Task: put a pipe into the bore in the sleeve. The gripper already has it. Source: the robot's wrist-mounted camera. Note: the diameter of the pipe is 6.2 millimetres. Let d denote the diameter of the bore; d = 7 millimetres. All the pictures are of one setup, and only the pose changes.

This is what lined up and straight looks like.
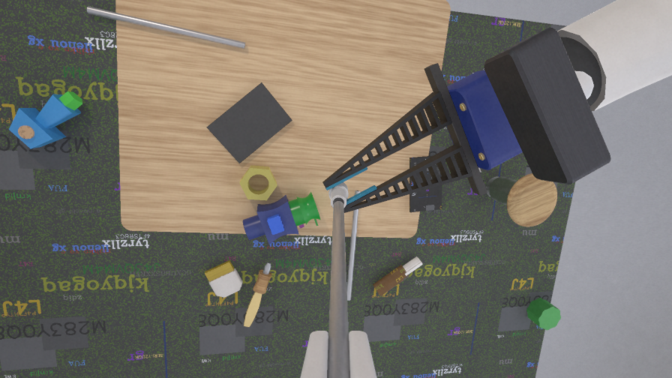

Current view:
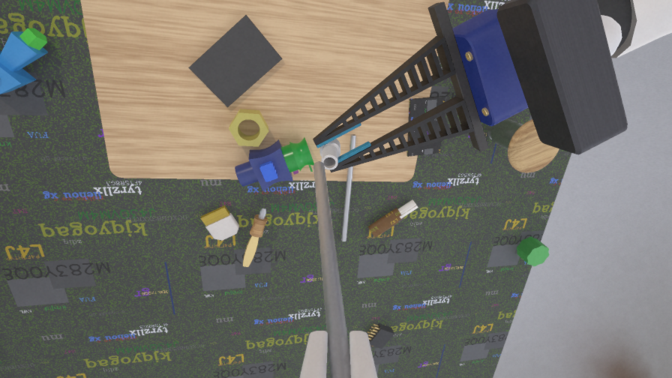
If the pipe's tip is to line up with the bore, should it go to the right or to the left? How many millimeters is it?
Right, 5.9 mm
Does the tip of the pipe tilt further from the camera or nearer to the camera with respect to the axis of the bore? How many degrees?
Nearer, 1°
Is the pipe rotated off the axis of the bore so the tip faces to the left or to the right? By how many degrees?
Left, 6°
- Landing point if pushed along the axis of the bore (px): (319, 162)
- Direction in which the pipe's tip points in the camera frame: [-0.10, -0.53, 0.84]

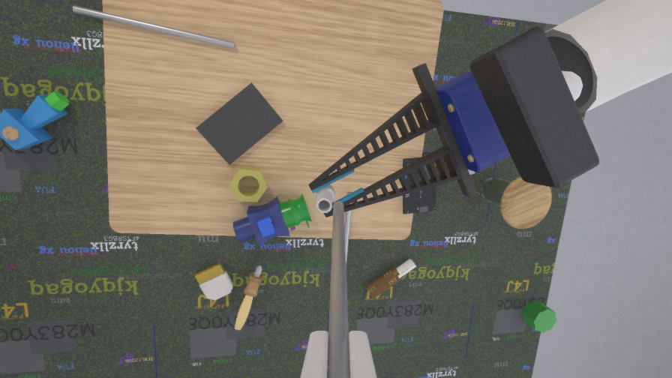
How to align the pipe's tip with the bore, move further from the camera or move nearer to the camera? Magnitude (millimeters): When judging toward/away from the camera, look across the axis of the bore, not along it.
Further, 0.5 mm
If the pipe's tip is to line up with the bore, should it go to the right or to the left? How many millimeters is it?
Left, 8.6 mm
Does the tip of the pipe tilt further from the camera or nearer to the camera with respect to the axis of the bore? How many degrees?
0°
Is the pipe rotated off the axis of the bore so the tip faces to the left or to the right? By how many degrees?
0°
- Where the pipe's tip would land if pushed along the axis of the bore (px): (338, 205)
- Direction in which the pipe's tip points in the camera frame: [0.00, -0.32, 0.95]

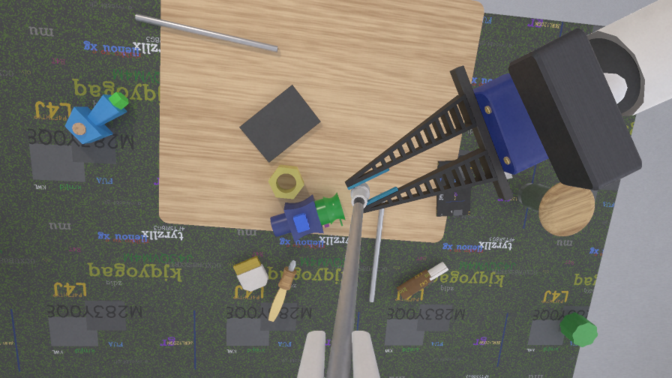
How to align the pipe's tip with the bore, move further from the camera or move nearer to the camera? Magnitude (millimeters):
Further, 0.3 mm
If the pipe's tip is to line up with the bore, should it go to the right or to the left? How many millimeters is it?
Right, 0.1 mm
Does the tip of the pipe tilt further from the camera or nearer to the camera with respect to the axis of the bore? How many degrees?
0°
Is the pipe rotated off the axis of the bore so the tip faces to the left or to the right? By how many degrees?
0°
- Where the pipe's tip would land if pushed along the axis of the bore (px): (359, 201)
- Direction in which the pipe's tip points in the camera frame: [0.10, -0.31, 0.95]

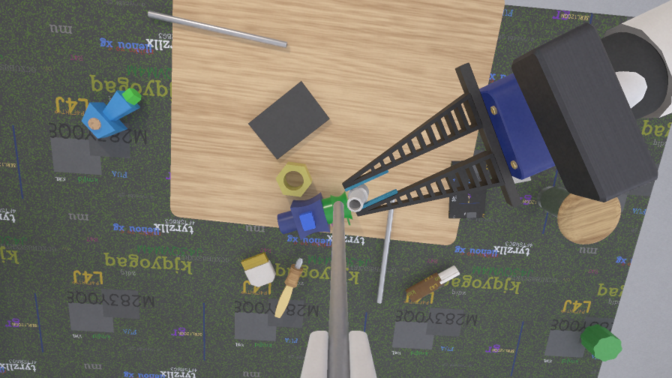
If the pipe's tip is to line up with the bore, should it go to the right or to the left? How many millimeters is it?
Right, 8.8 mm
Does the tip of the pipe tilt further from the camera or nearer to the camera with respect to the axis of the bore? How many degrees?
Further, 4°
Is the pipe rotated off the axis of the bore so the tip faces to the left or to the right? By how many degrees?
Left, 9°
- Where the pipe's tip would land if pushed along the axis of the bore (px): (339, 203)
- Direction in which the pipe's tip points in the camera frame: [0.00, -0.32, 0.95]

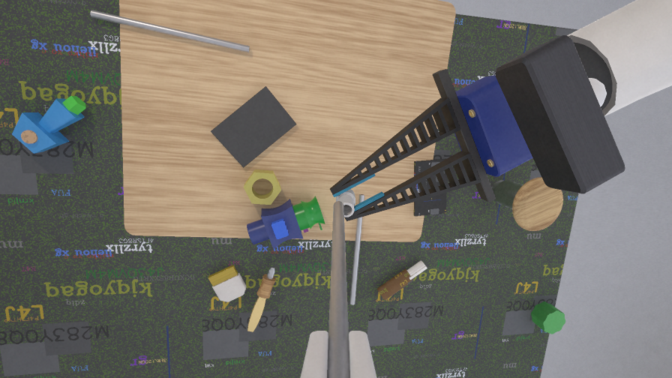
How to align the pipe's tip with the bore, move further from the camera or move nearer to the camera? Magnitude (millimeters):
Further, 3.5 mm
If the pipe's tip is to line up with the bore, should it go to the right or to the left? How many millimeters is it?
Right, 4.6 mm
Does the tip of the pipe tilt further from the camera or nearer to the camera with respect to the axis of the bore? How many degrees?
0°
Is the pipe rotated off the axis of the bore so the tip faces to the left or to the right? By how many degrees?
0°
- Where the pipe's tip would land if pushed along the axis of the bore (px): (338, 204)
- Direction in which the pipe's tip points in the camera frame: [0.00, -0.32, 0.95]

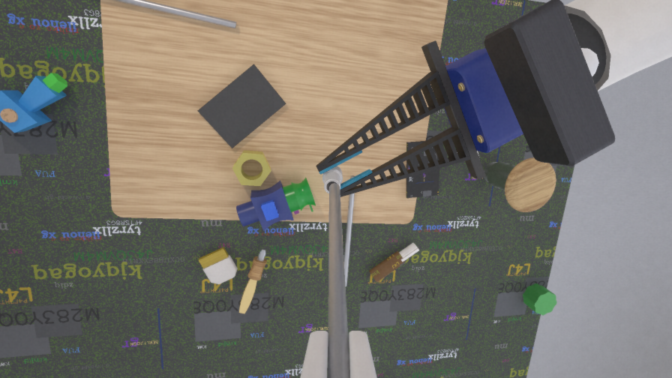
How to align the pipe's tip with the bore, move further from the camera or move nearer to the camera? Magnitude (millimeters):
Further, 0.2 mm
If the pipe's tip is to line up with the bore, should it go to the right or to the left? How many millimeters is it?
Left, 1.3 mm
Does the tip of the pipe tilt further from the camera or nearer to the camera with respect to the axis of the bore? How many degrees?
Nearer, 4°
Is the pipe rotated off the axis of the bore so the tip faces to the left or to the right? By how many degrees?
Left, 1°
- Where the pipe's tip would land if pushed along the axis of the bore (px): (334, 186)
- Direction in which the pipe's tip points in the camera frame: [-0.02, -0.41, 0.91]
